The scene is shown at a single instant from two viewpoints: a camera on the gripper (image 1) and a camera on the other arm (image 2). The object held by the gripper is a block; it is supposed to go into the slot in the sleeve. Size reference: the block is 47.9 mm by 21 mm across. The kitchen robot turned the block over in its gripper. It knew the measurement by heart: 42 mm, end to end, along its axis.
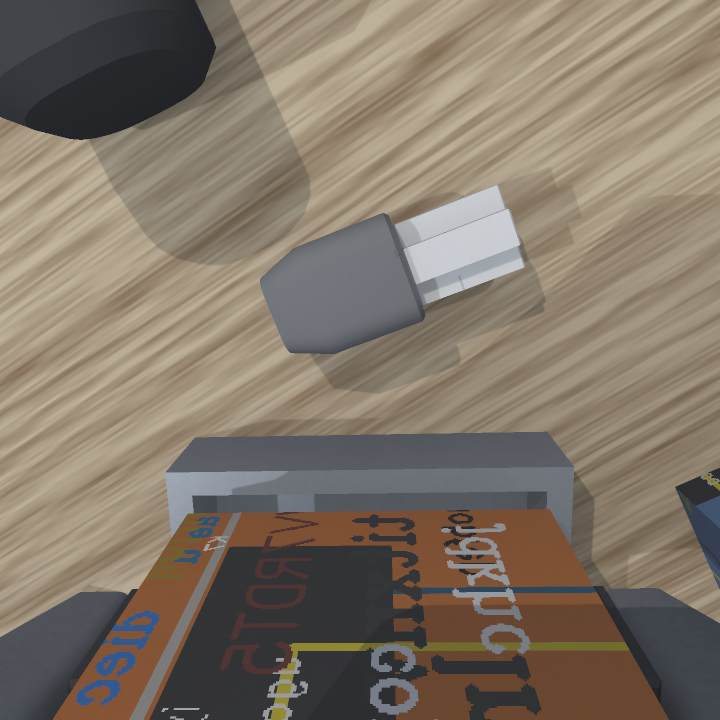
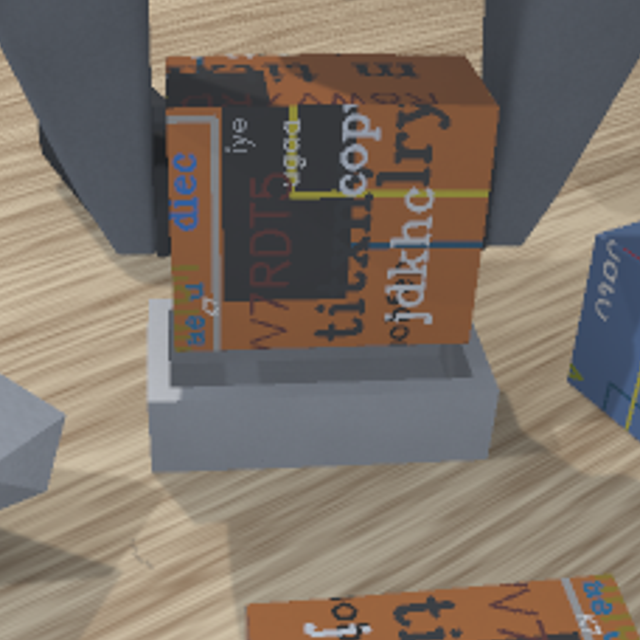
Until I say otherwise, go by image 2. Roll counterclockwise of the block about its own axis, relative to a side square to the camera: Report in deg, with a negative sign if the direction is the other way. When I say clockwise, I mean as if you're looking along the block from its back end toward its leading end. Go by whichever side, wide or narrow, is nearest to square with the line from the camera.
+8
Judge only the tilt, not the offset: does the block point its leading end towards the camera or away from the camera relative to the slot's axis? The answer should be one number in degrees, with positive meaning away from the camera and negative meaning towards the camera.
0
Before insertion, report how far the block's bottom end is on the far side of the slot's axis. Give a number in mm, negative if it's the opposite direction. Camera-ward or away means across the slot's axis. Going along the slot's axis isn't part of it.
+1
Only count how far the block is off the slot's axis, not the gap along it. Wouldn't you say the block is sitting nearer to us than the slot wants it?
No
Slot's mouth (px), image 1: [369, 567]
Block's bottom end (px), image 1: [368, 581]
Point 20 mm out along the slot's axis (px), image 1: [366, 661]
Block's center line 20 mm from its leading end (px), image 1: [364, 687]
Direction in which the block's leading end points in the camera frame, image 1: [0.04, -0.22, 0.98]
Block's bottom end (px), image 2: [316, 311]
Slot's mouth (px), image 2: [316, 341]
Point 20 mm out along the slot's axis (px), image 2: [320, 239]
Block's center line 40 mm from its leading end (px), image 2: [326, 89]
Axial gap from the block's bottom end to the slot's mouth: 5 mm
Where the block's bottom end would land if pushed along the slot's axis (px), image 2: [315, 338]
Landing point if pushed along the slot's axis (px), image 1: [369, 561]
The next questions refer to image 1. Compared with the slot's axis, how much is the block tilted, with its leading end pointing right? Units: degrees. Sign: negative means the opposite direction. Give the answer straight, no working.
0
